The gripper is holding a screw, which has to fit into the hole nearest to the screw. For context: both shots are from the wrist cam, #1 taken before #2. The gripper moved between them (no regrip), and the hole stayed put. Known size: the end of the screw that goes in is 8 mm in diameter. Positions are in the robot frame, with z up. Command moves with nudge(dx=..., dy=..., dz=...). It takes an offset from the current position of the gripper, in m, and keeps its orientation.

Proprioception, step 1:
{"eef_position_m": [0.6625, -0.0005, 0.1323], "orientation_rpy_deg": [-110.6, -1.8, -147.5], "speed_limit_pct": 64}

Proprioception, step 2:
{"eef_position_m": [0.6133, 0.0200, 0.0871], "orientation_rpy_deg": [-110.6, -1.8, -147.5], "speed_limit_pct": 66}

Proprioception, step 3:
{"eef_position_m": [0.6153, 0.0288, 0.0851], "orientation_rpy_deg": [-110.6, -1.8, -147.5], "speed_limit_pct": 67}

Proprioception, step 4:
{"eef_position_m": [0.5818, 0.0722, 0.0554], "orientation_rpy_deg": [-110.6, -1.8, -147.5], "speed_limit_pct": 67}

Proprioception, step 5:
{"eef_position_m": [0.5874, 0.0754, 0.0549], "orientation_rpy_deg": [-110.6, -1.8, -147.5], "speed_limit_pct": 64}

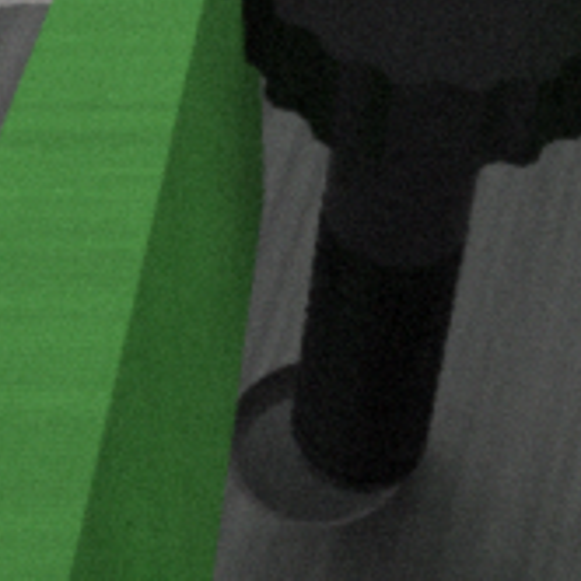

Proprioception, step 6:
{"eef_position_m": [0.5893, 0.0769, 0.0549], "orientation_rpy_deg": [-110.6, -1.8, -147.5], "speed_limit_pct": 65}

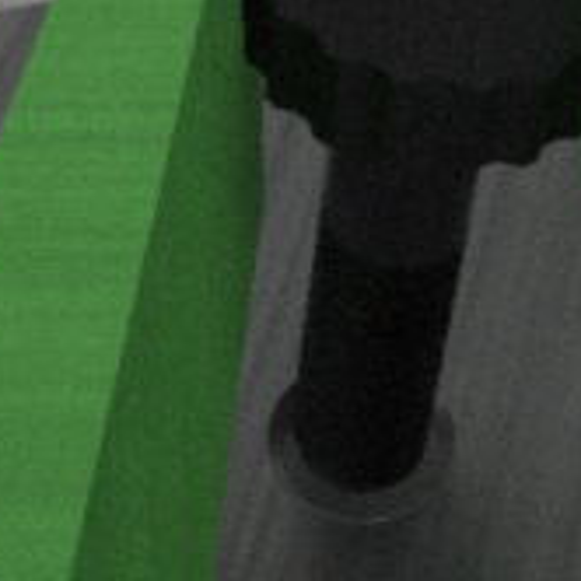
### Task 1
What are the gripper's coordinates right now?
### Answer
[0.5893, 0.0769, 0.0549]
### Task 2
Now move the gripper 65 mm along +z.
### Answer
nudge(dx=0.0000, dy=0.0000, dz=0.0650)
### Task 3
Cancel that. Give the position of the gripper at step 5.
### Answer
[0.5874, 0.0754, 0.0549]
